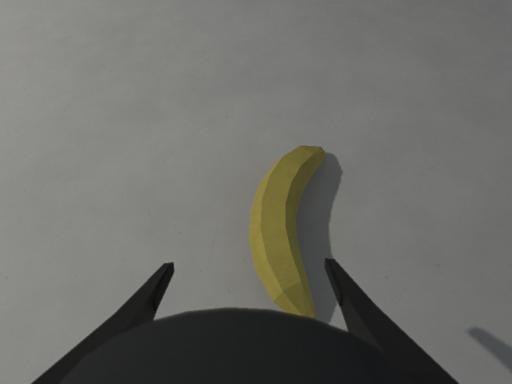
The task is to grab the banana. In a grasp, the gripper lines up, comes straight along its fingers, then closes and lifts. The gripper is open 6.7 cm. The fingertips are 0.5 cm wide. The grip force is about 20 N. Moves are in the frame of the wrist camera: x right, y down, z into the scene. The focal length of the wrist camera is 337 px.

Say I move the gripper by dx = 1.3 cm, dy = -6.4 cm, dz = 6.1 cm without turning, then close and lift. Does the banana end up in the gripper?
No

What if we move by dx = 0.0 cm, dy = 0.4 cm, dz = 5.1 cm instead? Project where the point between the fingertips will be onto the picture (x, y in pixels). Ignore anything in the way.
[250, 253]

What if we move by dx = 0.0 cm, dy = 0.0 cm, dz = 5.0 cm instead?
[250, 246]
